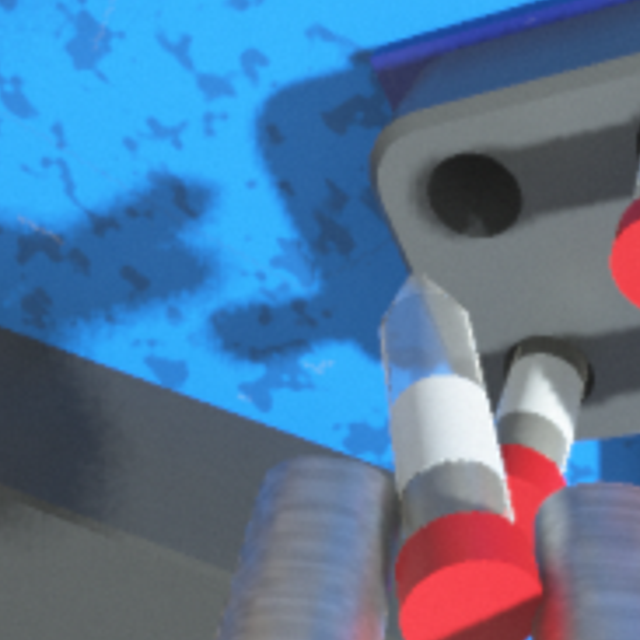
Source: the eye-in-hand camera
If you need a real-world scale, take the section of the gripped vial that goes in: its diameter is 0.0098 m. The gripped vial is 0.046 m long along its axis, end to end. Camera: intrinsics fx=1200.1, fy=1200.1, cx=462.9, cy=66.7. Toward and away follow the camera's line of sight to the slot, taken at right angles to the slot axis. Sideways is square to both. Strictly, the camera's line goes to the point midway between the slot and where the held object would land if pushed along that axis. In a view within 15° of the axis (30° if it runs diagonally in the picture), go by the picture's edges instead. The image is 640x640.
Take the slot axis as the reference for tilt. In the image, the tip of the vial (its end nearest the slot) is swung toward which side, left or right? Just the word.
left
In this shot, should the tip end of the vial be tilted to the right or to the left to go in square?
It should be tilted to the right.
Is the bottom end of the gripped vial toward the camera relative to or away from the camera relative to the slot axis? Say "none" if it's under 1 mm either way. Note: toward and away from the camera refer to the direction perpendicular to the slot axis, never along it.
away
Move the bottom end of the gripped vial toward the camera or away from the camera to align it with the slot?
toward
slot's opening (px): (474,196)
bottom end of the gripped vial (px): (416,282)
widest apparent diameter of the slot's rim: 98 px
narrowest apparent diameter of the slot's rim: 82 px
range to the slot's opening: 15.2 cm
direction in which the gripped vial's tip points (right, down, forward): [-0.13, -0.42, 0.90]
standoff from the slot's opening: 16.3 mm
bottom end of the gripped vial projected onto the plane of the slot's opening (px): (451,210)
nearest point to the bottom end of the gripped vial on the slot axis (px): (441,267)
